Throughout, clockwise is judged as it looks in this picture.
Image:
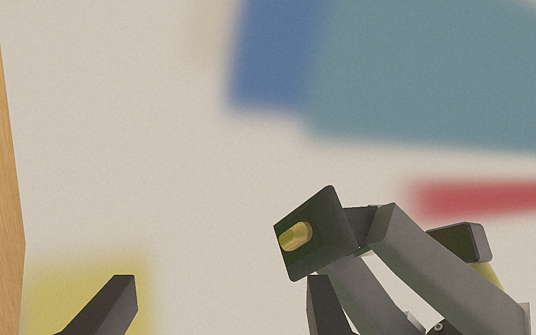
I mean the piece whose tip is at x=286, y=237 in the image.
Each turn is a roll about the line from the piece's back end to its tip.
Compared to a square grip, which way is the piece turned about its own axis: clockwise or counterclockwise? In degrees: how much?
10.5° counterclockwise

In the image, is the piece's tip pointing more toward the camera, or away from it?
toward

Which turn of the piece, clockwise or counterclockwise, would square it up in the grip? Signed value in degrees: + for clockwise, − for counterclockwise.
10.5
